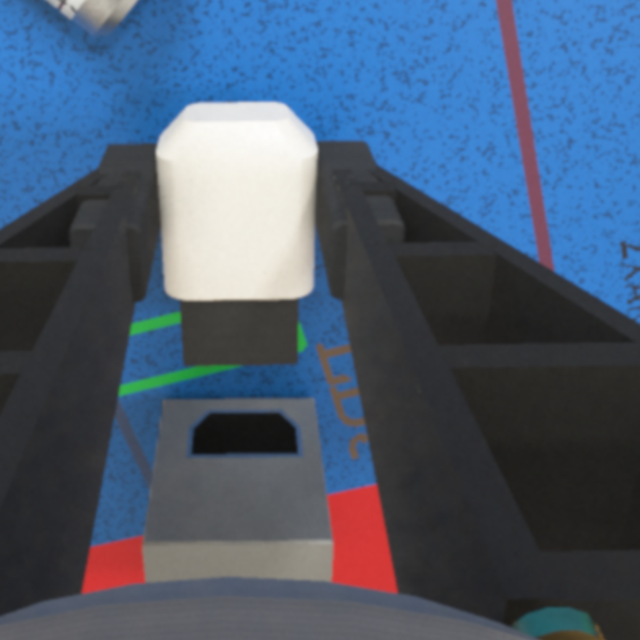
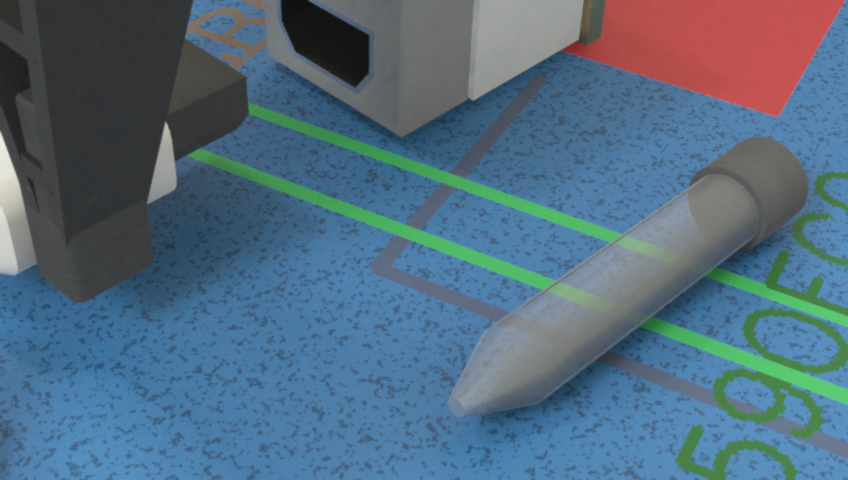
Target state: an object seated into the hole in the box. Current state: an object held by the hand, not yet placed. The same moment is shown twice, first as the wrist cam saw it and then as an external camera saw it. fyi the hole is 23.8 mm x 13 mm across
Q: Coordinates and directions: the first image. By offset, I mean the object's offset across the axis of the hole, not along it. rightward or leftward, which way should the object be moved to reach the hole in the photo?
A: rightward
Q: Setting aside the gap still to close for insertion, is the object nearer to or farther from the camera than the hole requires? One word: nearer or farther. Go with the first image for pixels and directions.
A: nearer
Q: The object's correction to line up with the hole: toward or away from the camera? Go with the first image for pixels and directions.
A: Away
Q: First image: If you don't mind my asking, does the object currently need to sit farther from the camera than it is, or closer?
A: farther
